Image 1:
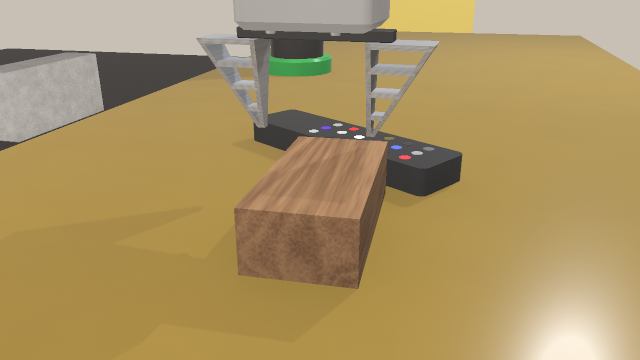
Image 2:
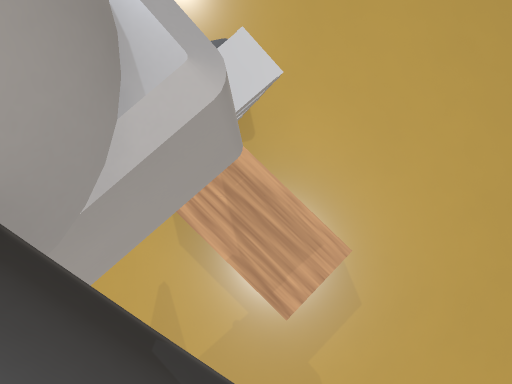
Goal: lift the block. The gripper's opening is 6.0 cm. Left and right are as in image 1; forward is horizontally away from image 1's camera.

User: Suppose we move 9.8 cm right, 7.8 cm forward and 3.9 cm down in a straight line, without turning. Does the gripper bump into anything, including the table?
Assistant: Yes
